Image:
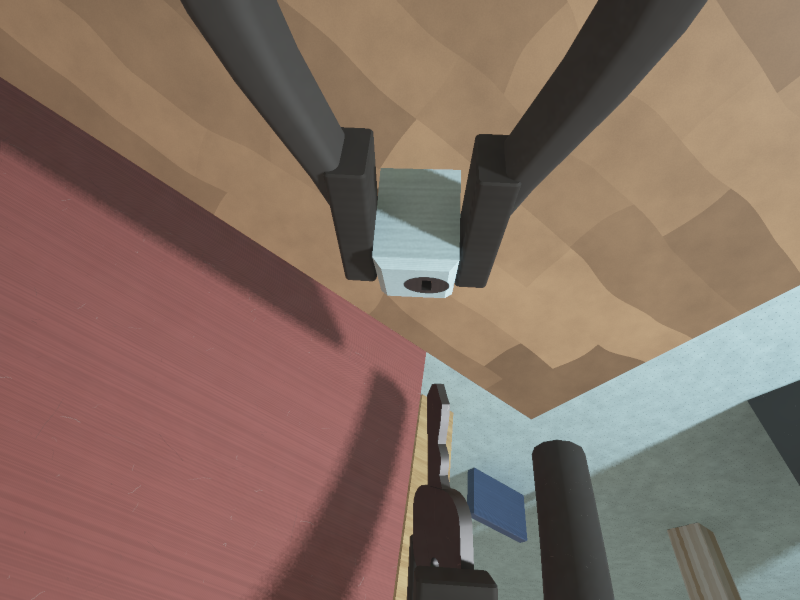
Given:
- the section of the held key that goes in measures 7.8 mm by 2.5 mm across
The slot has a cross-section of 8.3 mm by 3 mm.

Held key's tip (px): (437, 383)
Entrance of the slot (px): (426, 285)
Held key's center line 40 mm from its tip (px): (440, 548)
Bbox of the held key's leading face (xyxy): [431, 383, 444, 384]
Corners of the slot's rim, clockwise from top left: (421, 280), (431, 280), (431, 290), (421, 290)
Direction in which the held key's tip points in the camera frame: [0.01, -0.96, 0.27]
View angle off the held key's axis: 86 degrees
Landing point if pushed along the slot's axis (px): (441, 285)
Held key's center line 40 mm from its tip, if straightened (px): (432, 550)
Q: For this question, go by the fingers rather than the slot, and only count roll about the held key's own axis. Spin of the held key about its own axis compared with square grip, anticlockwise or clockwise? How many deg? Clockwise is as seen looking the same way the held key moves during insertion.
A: Clockwise, 26 degrees
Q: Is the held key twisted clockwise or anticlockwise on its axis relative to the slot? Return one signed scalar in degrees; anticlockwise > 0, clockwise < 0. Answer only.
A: -30
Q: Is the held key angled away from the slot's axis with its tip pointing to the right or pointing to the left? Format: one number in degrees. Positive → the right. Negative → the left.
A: -3
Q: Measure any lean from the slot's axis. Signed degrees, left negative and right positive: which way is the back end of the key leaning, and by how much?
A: +3°
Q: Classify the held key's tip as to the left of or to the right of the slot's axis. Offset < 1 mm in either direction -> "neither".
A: Right
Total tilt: 4 degrees
